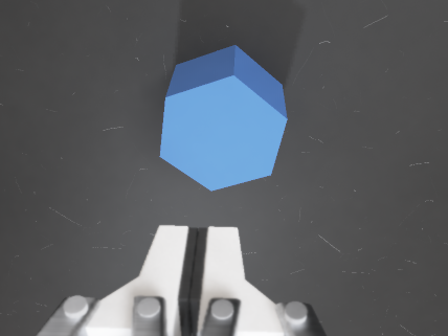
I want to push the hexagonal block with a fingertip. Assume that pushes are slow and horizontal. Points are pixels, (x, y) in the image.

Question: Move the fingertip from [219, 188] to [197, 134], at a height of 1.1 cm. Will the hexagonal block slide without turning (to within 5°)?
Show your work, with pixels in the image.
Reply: In the image, it goes mostly up.
The center of mass is at [223, 119]. Projected to the push's height, it's at [223, 111].
The push's line passes left of the center of mass.
Pushing up, left of the center of mass, turns it clockwise.
Answer: No
